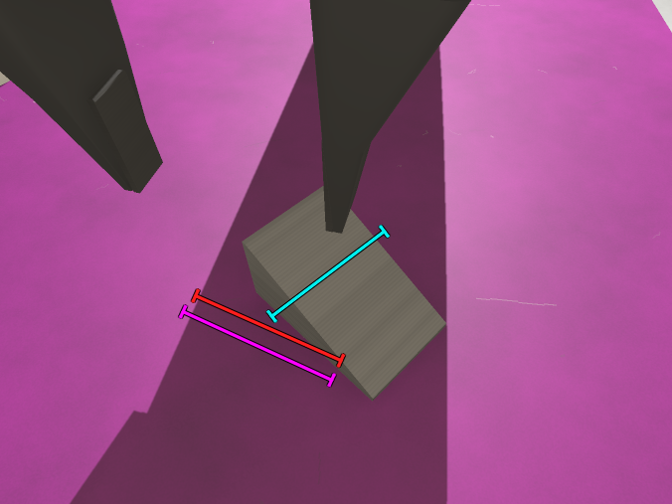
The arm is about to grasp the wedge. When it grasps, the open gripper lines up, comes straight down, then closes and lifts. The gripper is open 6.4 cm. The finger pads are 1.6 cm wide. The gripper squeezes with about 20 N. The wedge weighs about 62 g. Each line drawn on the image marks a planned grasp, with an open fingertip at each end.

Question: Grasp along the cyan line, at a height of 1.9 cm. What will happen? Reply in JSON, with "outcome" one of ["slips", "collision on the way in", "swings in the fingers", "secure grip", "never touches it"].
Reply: {"outcome": "secure grip"}
